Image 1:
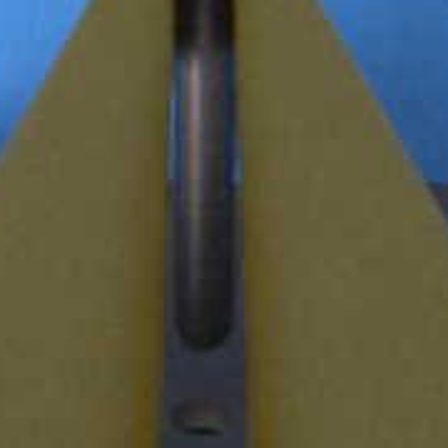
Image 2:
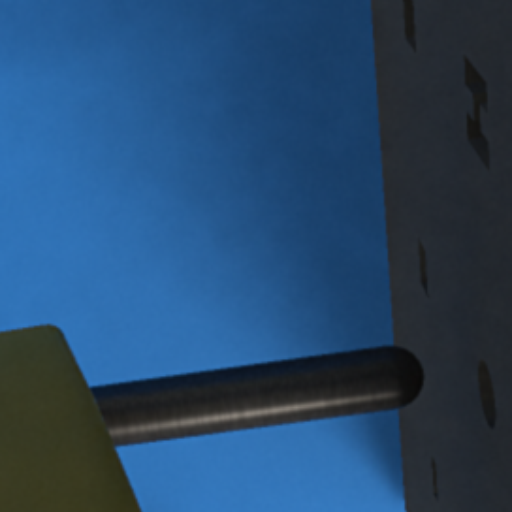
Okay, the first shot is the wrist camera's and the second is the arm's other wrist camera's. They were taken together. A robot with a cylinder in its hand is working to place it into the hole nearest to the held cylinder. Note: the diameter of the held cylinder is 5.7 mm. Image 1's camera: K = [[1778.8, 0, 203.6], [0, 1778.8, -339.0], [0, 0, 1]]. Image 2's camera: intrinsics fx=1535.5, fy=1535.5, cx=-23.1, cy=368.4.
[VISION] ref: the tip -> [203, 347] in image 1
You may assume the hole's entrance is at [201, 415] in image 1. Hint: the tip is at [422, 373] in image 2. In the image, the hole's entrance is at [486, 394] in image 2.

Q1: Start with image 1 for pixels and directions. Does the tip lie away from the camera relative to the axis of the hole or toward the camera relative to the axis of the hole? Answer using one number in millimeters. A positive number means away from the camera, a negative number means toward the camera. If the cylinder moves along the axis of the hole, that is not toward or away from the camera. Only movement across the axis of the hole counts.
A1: 4.5
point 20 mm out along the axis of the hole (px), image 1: [201, 219]
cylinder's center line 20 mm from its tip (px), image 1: [203, 152]
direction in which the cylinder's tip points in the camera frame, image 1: [0.00, 0.98, 0.18]
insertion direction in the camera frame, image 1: [0.00, 0.98, 0.19]
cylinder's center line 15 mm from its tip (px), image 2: [250, 396]
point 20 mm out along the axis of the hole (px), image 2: [248, 426]
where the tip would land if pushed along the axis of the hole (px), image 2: [473, 366]
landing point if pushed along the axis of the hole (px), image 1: [203, 388]
